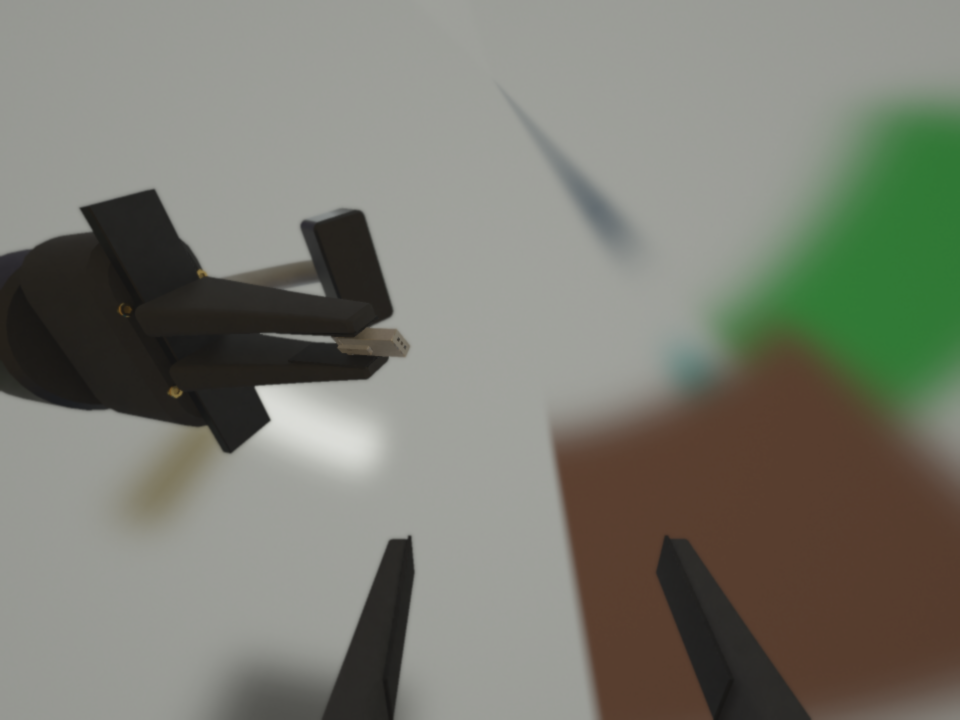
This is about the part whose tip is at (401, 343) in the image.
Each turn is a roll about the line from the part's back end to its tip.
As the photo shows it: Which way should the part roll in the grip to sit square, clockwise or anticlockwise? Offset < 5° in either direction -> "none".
Clockwise
